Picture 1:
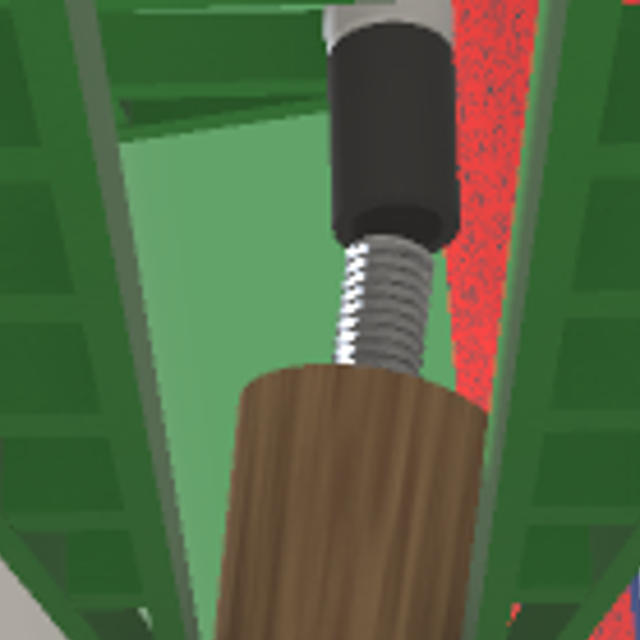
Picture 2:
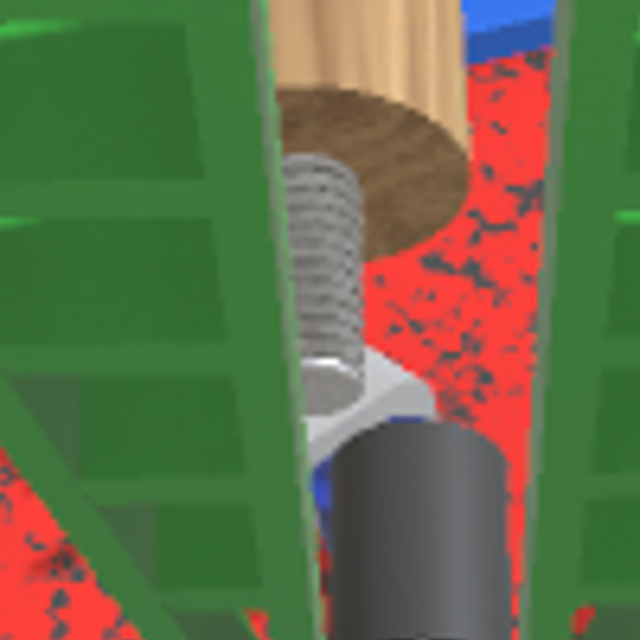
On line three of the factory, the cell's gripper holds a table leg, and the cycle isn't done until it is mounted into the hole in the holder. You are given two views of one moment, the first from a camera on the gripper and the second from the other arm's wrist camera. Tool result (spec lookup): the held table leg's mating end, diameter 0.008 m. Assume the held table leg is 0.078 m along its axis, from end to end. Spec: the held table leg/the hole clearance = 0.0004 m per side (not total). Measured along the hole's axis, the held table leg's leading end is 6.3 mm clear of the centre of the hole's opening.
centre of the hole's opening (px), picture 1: [396, 228]
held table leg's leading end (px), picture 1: [391, 256]
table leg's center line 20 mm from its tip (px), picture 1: [361, 481]
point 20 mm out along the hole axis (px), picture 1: [405, 444]
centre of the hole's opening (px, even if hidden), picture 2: [418, 472]
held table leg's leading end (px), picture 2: [306, 392]
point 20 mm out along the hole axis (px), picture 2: [414, 216]
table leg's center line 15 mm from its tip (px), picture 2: [302, 180]
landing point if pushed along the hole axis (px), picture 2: [306, 474]
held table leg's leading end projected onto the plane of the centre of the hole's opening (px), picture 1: [388, 186]
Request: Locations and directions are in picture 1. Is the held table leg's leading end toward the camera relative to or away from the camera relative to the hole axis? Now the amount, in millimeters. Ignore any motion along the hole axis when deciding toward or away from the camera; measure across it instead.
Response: 7.3 mm toward
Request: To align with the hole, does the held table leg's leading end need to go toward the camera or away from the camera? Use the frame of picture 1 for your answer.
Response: away
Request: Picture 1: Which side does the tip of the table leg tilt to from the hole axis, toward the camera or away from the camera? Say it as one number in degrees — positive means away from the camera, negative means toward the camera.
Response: -0.3
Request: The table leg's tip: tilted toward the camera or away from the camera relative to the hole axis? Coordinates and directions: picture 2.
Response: away
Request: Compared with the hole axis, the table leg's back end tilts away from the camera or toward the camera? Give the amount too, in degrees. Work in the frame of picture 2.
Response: 9.6° toward
